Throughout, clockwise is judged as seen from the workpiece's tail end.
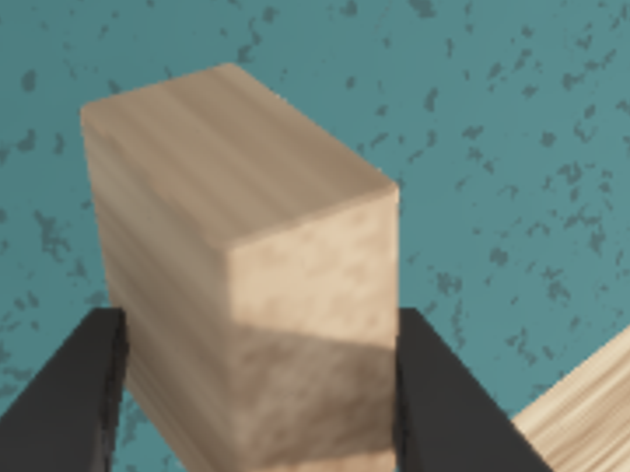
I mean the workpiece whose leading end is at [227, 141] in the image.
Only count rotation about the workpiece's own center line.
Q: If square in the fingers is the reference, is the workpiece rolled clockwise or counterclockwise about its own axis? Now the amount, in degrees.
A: clockwise, 29 deg
